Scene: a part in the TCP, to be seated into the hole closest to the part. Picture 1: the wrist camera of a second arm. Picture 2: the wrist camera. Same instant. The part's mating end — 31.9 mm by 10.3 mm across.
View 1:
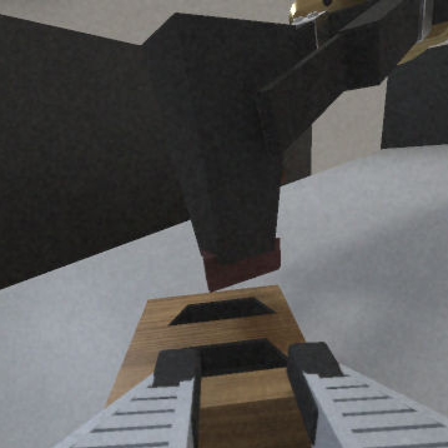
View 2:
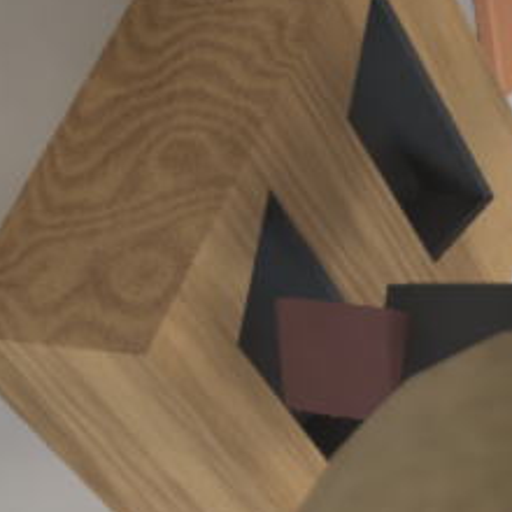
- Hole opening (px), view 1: (221, 309)
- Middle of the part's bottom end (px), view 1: (239, 276)
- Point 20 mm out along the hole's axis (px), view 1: (215, 258)
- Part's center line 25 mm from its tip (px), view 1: (233, 209)
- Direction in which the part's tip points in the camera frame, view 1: [0.09, 0.89, 0.44]
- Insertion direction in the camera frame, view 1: [0.09, 0.89, 0.44]
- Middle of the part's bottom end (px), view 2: (350, 366)
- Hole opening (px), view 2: (318, 356)
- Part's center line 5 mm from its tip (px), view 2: (393, 371)
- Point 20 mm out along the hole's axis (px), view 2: (483, 374)
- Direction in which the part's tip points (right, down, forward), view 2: [-0.94, -0.09, 0.33]
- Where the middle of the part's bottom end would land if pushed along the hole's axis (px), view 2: (266, 357)
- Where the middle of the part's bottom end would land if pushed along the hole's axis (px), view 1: (241, 300)

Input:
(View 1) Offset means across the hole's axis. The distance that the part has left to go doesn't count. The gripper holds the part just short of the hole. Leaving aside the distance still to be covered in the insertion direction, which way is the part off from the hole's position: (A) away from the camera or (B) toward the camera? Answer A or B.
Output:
A

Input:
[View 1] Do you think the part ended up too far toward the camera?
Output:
No

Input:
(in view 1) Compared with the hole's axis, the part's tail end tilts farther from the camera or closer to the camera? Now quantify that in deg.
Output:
0°

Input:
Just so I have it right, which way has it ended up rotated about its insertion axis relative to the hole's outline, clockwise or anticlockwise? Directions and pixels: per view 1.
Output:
Anticlockwise

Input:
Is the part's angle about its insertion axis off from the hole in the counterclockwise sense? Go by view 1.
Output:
Yes.

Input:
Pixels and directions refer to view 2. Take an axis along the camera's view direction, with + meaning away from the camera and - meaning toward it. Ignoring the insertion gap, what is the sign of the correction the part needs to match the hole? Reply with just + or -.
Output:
+

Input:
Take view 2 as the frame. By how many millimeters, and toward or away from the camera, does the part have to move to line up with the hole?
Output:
9.9 mm away from the camera.
